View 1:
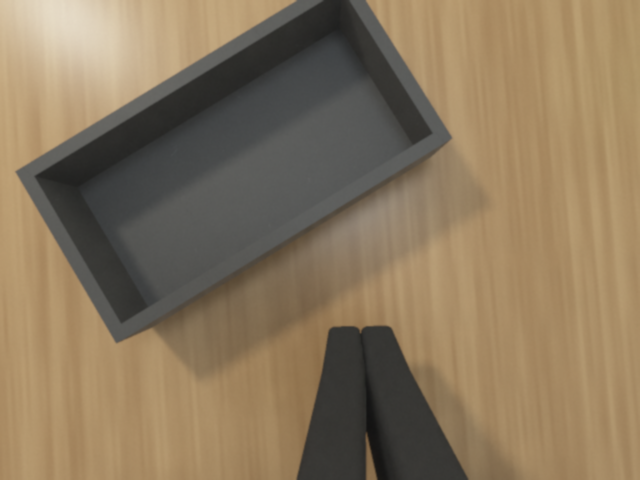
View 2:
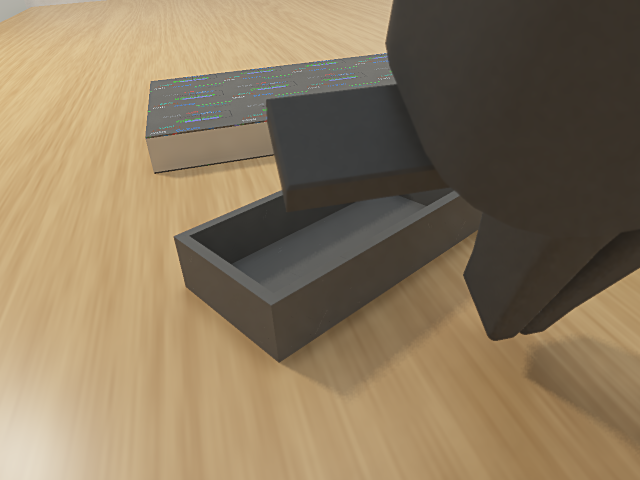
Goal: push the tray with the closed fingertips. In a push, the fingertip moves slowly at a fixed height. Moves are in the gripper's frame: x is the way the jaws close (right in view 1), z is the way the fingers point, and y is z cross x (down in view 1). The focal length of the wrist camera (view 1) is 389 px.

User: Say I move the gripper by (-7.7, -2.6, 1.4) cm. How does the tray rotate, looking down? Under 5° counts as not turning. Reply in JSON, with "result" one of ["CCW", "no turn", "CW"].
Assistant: {"result": "CW"}

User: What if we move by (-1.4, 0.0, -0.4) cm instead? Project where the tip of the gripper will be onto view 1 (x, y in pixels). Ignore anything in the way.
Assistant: (312, 366)

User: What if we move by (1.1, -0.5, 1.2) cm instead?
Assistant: (391, 319)

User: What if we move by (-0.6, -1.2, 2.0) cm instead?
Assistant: (336, 287)

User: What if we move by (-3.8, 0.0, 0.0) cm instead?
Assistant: (230, 359)
